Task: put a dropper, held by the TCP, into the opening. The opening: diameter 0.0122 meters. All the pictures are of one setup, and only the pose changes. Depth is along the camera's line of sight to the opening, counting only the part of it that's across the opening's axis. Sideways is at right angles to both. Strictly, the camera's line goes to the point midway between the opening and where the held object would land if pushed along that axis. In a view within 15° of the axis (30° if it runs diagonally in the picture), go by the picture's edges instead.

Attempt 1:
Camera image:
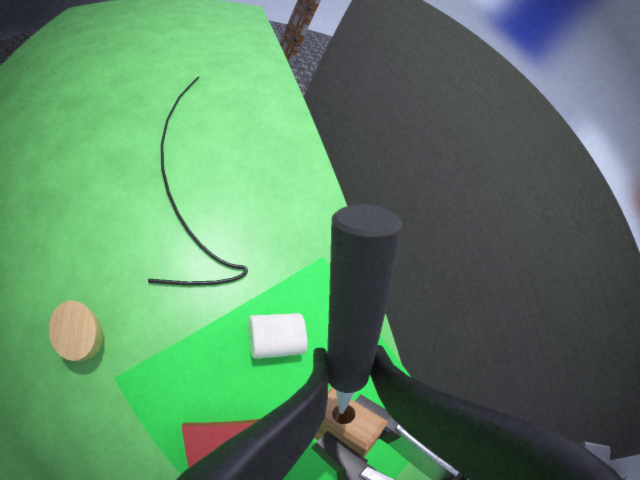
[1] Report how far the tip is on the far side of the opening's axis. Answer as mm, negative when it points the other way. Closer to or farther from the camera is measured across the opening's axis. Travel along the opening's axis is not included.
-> +0.5

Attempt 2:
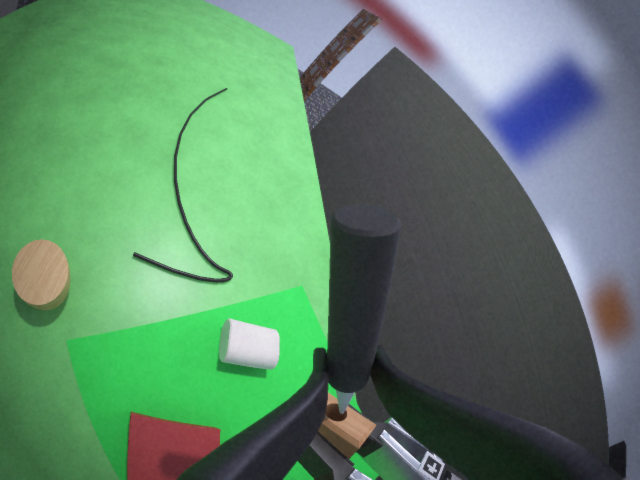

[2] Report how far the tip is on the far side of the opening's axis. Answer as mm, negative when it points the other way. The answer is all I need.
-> +1.6

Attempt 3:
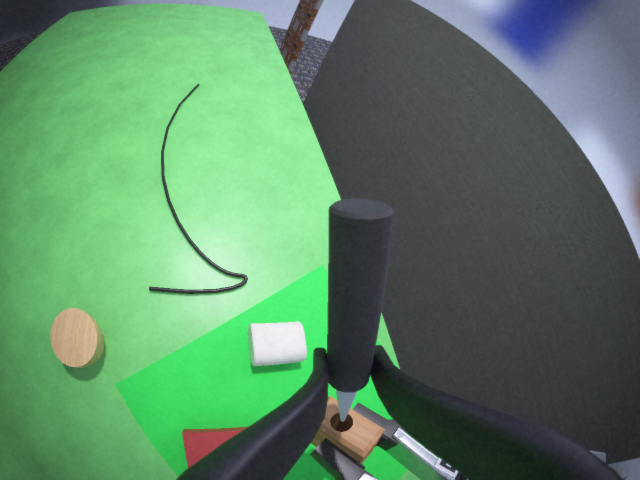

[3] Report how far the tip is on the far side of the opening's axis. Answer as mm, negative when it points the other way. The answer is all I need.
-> -1.6
